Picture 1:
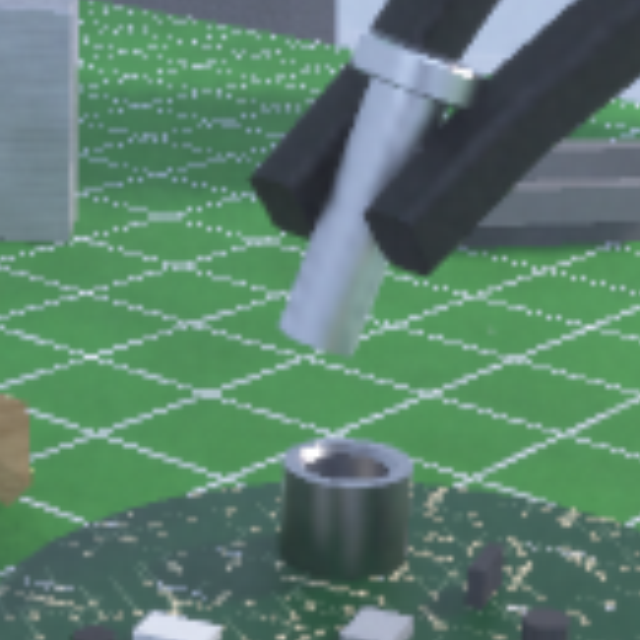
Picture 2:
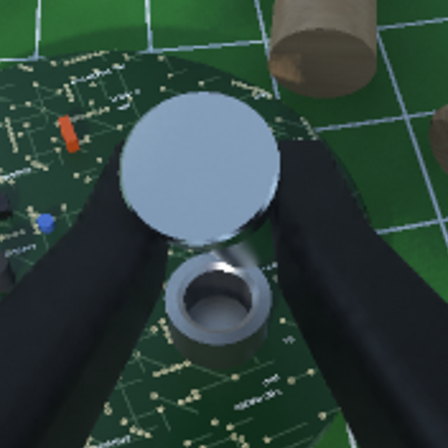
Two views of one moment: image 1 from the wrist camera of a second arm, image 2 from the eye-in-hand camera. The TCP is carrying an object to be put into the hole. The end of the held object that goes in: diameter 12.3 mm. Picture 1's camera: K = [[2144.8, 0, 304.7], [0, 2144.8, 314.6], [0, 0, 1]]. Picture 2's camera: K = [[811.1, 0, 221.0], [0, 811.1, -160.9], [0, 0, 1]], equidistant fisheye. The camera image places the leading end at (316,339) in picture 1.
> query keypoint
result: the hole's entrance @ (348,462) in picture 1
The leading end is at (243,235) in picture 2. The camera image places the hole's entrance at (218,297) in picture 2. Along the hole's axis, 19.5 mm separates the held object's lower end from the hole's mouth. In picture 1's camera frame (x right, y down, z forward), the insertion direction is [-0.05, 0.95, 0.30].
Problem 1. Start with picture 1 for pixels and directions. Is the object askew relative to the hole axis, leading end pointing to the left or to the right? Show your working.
Leading end at (316,339)
30 mm back along its center line: (386,155)
If it were straight, that would be at (326,147)
The difference has a component of 60.8 px to the right
At about 6.73 px/mm, that's 60.8 / 6.73 = 9.0 mm
Its back end leans asin(9.0 / 30) = 17° that way, so its leading end points to the left
Answer: left
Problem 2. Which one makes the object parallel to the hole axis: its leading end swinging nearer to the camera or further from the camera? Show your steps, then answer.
If it were straight, the object would be seen about 72° from end-on
It's seen about 79° from end-on
Its back end leans 79 - 72 = 7° further from the camera, so its leading end points nearer to the camera
Answer: further
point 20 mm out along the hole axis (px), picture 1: (355,339)
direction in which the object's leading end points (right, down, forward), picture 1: [-0.35, 0.92, 0.19]
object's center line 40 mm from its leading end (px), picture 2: (206,178)
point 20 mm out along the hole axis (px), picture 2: (217,252)
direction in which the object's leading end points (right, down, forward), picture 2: [0.15, 0.62, 0.77]
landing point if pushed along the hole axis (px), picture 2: (241,279)
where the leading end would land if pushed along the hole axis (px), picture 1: (310,459)
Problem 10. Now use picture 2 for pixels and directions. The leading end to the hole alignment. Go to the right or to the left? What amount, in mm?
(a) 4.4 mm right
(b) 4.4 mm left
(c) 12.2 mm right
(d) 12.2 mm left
b
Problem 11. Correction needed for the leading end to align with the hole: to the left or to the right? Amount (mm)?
left, 4.4 mm
